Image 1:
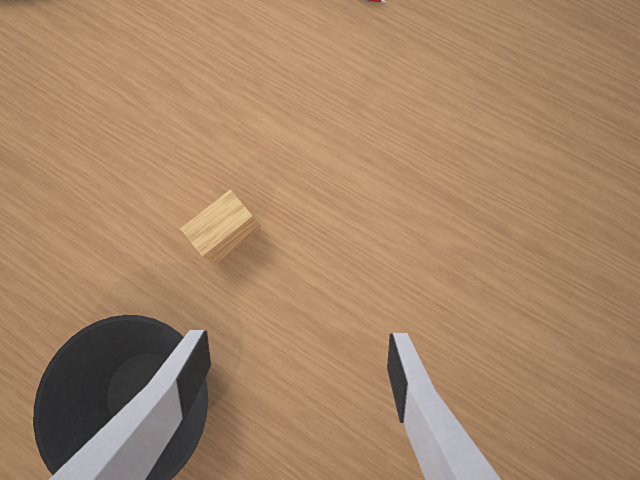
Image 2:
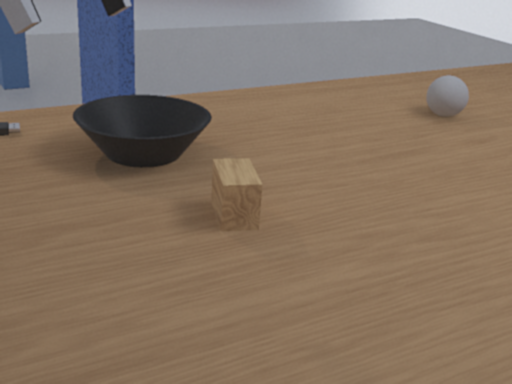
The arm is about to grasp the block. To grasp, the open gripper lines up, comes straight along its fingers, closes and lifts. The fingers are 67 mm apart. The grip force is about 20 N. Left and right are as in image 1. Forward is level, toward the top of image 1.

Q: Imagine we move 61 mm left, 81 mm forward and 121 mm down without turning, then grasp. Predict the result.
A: It's held firmly, and lifts cleanly.

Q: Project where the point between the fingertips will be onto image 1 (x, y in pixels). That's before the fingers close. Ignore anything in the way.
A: (232, 218)

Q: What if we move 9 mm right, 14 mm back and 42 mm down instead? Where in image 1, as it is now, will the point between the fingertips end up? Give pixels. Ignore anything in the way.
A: (323, 367)

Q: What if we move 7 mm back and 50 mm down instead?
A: (305, 351)

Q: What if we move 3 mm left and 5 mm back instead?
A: (289, 362)

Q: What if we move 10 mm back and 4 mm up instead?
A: (297, 380)

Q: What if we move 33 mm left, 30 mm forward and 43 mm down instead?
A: (241, 278)

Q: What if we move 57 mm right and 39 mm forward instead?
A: (444, 246)
